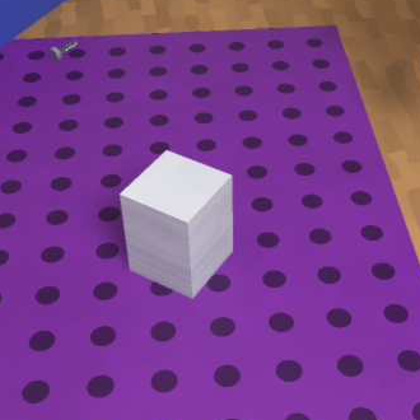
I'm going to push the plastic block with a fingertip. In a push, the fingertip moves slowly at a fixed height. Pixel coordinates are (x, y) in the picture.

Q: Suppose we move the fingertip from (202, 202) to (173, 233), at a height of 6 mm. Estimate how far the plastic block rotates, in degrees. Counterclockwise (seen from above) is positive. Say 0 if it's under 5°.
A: 26
